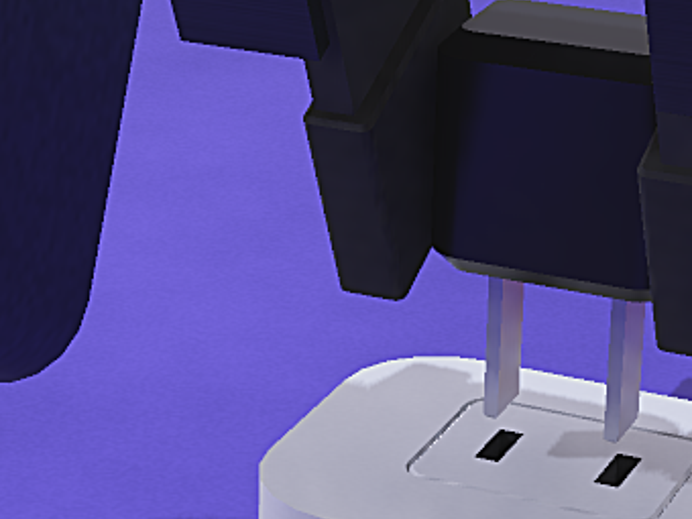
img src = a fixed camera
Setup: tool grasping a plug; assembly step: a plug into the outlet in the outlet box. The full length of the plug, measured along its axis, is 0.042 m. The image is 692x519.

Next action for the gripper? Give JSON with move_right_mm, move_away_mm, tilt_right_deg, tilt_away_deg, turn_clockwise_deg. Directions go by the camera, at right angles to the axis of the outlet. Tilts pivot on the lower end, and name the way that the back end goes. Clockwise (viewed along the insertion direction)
{"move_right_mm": 0.0, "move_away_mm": -0.2, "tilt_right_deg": 0, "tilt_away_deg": 0, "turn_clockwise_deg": 0}
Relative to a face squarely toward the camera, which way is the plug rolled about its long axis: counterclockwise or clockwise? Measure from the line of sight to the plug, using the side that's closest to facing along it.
Clockwise
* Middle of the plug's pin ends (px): (560, 419)
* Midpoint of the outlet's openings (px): (557, 457)
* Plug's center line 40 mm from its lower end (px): (580, 41)
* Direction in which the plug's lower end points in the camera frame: [0.02, 0.92, 0.39]
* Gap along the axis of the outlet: 4 mm
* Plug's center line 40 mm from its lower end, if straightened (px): (581, 41)
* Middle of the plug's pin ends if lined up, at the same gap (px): (560, 420)
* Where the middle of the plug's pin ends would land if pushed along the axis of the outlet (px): (558, 456)
